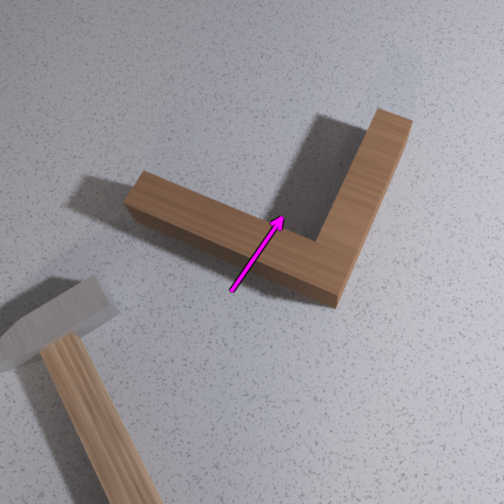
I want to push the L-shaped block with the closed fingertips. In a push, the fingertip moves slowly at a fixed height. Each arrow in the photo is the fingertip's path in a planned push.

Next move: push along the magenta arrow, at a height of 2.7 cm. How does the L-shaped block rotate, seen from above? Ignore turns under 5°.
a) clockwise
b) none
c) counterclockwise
b
